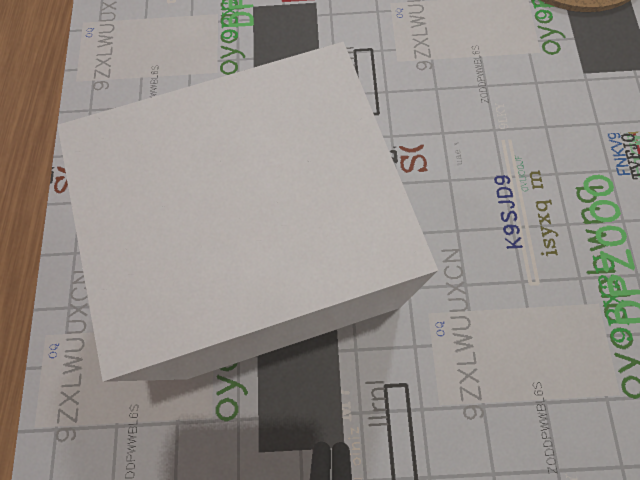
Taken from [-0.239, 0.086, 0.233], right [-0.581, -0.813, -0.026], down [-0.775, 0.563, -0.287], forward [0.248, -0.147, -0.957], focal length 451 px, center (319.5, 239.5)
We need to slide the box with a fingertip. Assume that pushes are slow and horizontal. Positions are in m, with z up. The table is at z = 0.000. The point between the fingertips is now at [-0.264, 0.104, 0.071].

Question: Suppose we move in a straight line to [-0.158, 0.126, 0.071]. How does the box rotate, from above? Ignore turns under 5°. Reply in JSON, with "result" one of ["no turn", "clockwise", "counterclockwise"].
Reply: {"result": "clockwise"}

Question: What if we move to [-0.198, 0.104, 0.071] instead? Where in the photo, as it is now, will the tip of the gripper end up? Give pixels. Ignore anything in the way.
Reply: [223, 309]

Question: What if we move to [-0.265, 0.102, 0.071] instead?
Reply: [338, 472]

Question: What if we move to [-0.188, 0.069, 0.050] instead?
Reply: [292, 248]

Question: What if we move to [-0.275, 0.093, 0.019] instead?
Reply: [366, 456]
